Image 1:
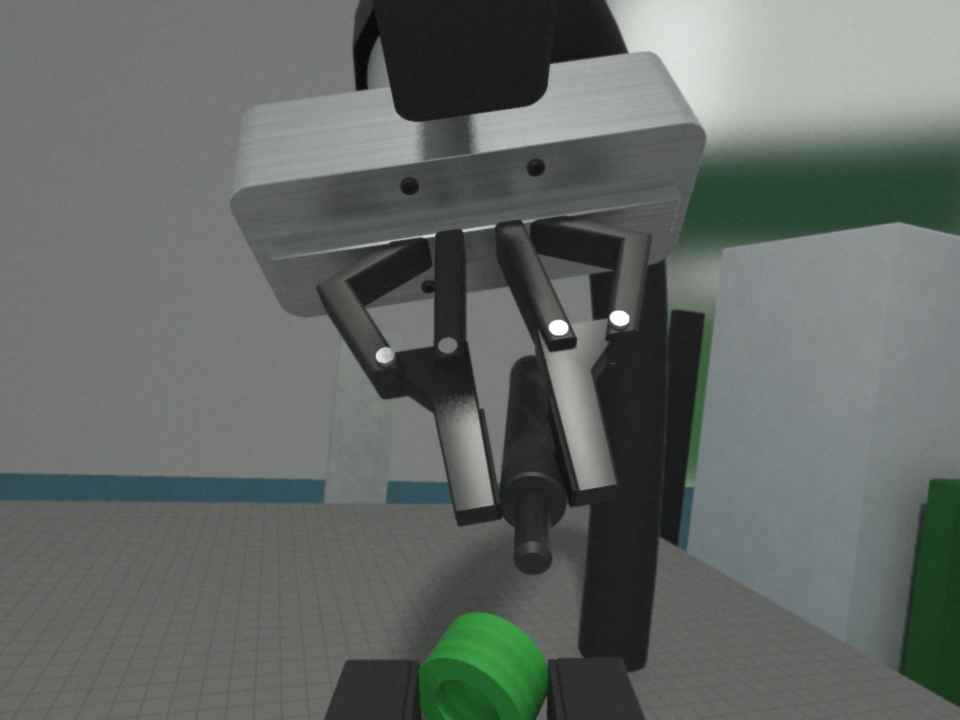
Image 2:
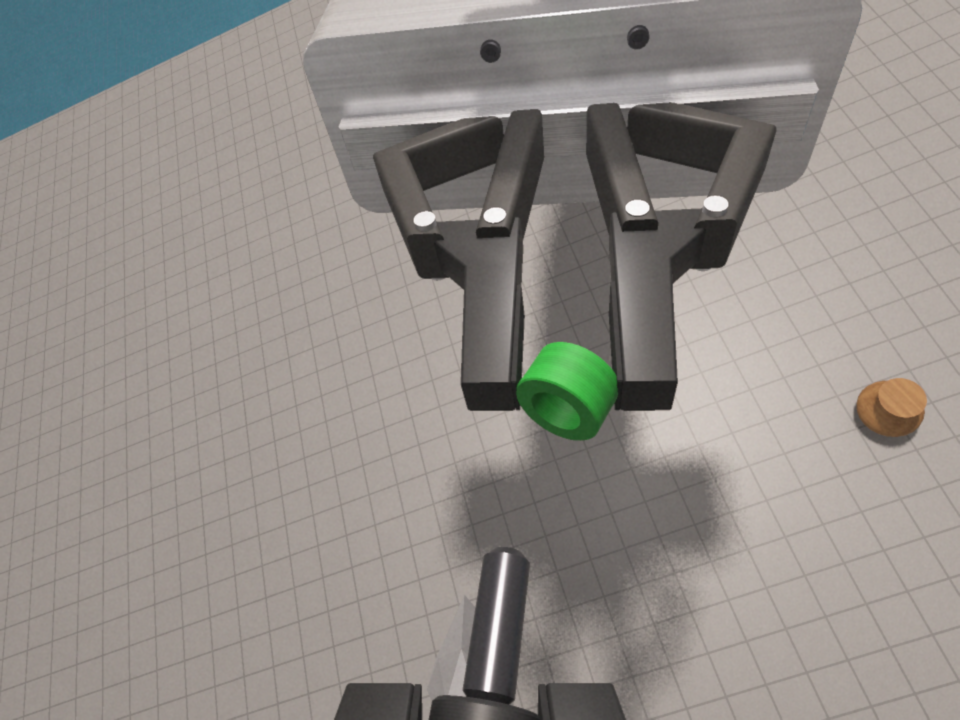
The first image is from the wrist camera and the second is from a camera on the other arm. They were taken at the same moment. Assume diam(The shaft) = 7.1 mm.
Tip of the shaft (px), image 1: (532, 563)
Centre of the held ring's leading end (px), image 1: (497, 660)
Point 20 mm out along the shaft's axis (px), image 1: (533, 646)
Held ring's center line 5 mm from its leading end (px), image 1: (481, 687)
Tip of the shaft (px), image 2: (507, 552)
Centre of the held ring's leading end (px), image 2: (555, 411)
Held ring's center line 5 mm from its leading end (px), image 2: (568, 390)
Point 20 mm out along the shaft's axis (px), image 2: (523, 436)
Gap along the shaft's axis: 24.6 mm
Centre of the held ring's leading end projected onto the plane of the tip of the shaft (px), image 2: (541, 552)
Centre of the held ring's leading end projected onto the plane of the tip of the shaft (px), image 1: (504, 555)

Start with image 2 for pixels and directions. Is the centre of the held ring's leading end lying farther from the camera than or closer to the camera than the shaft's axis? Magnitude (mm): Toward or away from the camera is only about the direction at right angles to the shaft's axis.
Closer, 2.0 mm

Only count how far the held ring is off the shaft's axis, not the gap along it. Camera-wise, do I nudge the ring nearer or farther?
farther

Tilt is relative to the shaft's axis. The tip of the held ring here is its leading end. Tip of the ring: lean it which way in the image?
Right

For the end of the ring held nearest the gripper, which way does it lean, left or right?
right

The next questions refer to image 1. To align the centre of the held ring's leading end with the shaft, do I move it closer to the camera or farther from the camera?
Farther

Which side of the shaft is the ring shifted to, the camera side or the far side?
The camera side, 1.4 mm.
